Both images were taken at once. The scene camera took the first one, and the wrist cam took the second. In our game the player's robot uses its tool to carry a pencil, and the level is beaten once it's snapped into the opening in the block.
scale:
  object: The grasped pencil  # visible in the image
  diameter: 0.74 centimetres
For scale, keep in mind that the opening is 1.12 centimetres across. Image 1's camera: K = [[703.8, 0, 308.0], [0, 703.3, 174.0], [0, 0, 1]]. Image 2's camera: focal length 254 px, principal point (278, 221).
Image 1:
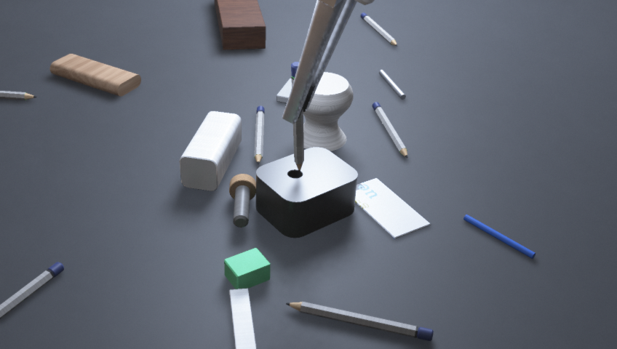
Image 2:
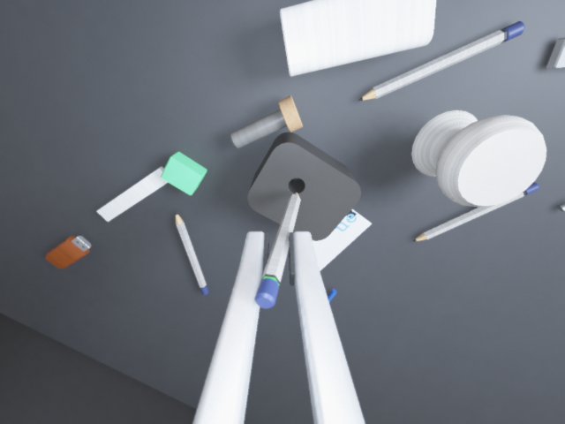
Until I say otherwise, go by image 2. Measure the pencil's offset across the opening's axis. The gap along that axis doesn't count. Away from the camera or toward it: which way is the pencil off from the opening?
away
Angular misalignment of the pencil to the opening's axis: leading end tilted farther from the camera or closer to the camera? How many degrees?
1 degree farther
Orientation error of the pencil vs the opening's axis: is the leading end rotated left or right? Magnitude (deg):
8 degrees right
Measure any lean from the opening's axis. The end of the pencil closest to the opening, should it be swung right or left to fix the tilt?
It should be swung left.
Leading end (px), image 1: (299, 171)
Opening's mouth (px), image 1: (295, 174)
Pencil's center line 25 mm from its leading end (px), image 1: (298, 146)
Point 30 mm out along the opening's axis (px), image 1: (296, 140)
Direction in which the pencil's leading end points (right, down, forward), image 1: [0.01, 0.74, 0.67]
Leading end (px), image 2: (296, 192)
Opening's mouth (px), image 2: (296, 186)
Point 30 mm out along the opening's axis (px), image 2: (297, 206)
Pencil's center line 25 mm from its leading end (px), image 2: (291, 209)
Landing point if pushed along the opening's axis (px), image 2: (296, 190)
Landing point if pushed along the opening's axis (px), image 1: (299, 174)
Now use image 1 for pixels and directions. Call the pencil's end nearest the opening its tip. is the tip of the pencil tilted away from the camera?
yes
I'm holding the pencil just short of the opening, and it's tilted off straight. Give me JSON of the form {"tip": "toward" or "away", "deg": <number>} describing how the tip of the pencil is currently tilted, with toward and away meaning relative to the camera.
{"tip": "away", "deg": 8}
